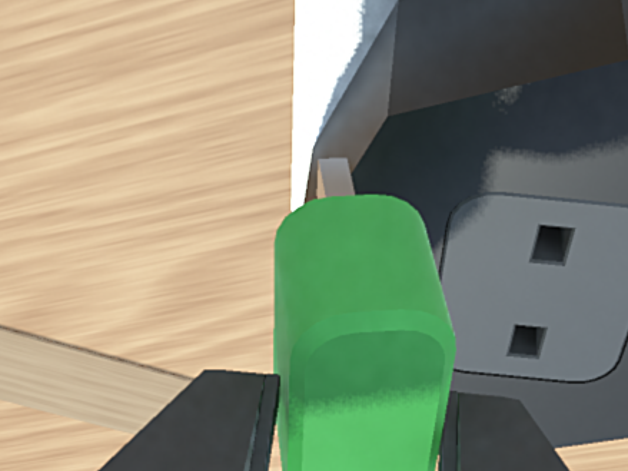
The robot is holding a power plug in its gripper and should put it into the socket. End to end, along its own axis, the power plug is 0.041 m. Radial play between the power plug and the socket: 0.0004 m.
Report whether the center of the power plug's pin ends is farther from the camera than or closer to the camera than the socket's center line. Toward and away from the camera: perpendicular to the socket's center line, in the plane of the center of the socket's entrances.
closer
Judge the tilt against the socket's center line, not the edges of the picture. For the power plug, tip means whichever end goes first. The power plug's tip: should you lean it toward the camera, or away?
toward
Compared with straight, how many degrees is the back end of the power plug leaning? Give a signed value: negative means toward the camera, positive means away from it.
-2°
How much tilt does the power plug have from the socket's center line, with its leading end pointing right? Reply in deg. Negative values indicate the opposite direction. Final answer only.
-12
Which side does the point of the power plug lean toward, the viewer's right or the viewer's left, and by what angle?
The viewer's left, 12°
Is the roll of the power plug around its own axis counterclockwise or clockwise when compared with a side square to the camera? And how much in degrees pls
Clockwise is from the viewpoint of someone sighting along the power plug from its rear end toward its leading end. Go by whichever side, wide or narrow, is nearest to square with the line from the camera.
clockwise, 10°
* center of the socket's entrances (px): x=538, y=296
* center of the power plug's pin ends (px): x=328, y=234
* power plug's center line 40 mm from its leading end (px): x=366, y=440
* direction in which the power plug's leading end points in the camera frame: [-0.15, -0.73, 0.67]
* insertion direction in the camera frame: [0.07, -0.76, 0.65]
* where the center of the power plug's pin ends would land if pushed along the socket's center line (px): x=330, y=217
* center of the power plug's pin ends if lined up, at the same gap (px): x=539, y=313
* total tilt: 12°
